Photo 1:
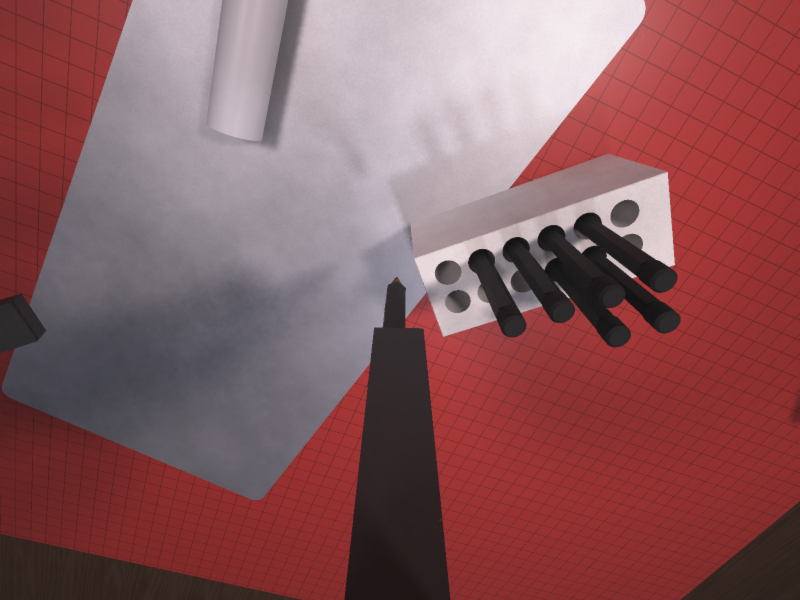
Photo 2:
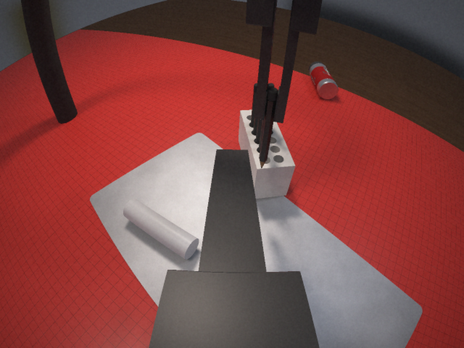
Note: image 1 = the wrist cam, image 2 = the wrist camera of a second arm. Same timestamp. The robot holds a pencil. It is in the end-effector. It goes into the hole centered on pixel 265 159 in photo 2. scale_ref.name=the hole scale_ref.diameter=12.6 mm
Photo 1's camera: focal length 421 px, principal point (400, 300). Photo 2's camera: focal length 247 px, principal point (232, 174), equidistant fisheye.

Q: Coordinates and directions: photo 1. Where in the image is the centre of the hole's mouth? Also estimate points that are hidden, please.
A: (448, 272)
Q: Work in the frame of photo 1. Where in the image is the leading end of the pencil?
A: (396, 277)
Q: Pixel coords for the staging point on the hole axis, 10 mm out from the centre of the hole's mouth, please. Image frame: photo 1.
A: (450, 281)
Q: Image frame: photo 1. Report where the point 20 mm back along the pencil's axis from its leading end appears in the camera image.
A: (395, 297)
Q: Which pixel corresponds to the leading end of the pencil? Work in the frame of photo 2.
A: (261, 168)
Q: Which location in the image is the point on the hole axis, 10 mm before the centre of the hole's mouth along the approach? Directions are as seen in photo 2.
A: (266, 153)
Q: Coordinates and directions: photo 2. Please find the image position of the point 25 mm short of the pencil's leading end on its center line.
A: (264, 151)
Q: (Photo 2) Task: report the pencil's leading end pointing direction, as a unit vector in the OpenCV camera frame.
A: [-0.02, 0.64, 0.77]
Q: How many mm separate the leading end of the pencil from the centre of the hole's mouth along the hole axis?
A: 11.2 mm
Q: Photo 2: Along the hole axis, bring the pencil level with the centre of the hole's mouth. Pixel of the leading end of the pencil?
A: (260, 175)
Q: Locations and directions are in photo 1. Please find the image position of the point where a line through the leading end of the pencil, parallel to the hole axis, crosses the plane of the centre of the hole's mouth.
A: (396, 268)
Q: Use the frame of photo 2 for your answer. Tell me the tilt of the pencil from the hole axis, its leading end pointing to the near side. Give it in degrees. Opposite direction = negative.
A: -1
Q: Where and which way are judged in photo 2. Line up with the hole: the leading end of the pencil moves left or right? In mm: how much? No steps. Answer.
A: 2.3 mm right
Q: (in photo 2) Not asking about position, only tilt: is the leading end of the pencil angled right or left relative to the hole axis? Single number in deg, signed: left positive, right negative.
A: 0
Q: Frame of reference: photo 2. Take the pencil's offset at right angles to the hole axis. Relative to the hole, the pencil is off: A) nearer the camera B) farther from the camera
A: A
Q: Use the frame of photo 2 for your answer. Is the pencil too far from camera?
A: No
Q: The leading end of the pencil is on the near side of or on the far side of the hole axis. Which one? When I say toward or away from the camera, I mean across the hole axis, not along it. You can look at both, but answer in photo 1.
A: Near side
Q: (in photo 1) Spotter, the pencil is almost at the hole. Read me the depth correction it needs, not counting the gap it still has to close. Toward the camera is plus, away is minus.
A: -6.0 mm
